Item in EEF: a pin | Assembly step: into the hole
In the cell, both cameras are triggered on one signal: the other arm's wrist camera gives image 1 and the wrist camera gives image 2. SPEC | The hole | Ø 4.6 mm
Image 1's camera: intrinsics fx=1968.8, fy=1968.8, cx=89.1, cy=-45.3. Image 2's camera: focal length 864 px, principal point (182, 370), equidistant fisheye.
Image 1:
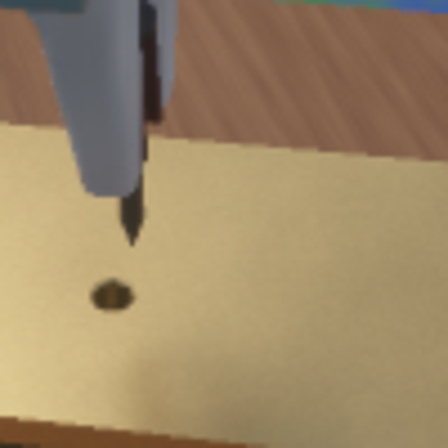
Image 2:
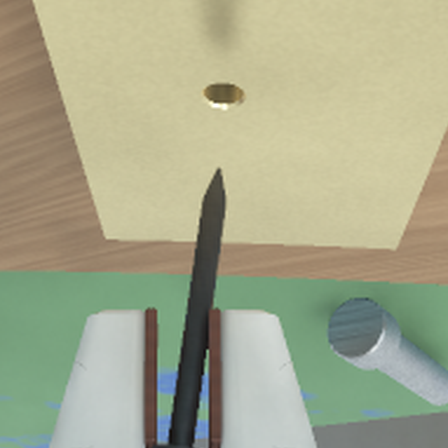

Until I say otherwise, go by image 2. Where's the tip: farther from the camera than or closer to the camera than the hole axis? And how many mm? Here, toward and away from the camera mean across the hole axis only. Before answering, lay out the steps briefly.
Image 2: tip at (219, 168), hole at (223, 96)
Image 1: tip at (132, 244), hole at (113, 295)
Let g be the gap along the axis, d the offset away from image 2's camera, and s the offset to the right in image 2
s ≈ -0.1 mm
In image 2 it looks 8.4 mm out along the axis: 0.82 g + 0.57 d = 8.4
In image 1 it looks 2.6 mm across the axis (right is positive): 0.96 d + 0.27 s = 2.6
Solving: g = 8.3 mm, d = 2.7 mm
So: farther, 2.7 mm
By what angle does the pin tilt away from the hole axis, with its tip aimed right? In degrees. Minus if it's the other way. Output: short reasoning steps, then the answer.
Tip at (219, 168)
30 mm back along its center line: (183, 422)
If it were straight, that would be at (208, 421)
The difference has a component of 24.9 px left
At about 9.55 px/mm, that's 24.9 / 9.55 = 2.6 mm
Its tail end leans asin(2.6 / 30) = 5° that way, so its tip points right
So: +5
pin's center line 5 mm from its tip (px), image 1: (131, 213)
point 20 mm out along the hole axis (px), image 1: (103, 160)
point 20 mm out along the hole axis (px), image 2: (217, 249)
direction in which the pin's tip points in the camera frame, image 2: [0.14, -0.96, 0.23]
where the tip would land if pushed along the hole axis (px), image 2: (221, 108)
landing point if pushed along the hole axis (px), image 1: (136, 298)
